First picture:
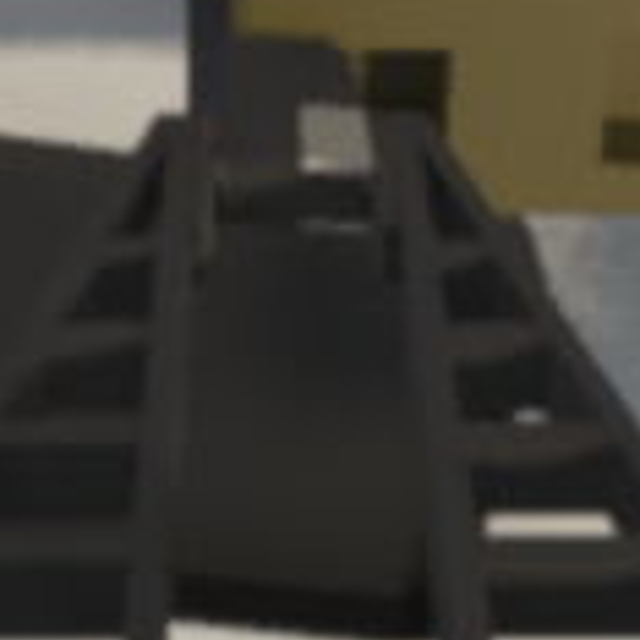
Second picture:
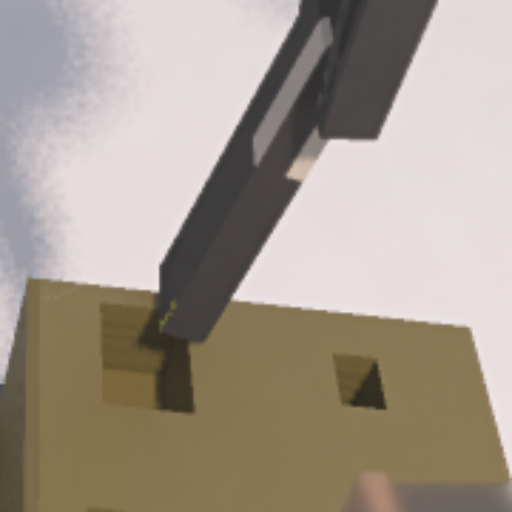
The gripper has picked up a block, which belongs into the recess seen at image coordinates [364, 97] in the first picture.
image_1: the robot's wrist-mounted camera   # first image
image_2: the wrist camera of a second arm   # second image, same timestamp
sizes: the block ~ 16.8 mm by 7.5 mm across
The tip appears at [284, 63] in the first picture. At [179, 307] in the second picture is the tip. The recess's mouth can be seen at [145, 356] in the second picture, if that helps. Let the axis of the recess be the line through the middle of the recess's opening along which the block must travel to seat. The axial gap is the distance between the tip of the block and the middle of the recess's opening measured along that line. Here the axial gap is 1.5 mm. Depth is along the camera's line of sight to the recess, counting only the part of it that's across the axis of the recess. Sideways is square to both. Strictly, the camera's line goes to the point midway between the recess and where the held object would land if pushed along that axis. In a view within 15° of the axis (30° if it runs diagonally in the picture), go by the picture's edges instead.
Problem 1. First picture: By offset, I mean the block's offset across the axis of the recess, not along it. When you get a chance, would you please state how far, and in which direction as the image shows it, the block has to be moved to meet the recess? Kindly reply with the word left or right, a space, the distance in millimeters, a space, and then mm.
right 10.6 mm
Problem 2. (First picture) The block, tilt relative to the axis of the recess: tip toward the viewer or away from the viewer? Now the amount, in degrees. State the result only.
9 degrees away
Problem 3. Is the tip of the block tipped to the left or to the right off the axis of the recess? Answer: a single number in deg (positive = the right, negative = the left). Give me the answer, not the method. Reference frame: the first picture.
-1
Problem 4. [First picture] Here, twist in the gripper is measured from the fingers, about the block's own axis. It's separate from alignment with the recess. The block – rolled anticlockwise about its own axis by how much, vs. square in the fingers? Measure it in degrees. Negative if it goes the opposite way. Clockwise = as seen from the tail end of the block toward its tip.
-2
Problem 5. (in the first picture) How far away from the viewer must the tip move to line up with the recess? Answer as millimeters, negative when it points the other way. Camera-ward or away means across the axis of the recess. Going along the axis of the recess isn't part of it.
6.9
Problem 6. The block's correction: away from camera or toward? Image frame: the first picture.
Away from the camera.
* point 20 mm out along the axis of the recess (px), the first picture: [372, 161]
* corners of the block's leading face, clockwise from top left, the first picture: [231, 40], [340, 45], [337, 85], [229, 80]
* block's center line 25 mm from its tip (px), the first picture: [288, 111]
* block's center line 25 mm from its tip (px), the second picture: [243, 197]
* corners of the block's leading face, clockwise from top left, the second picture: [162, 274], [193, 282], [196, 342], [163, 333]
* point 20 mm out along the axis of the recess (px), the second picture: [174, 267]
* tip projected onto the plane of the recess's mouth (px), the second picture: [176, 314]
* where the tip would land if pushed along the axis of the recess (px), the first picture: [284, 58]
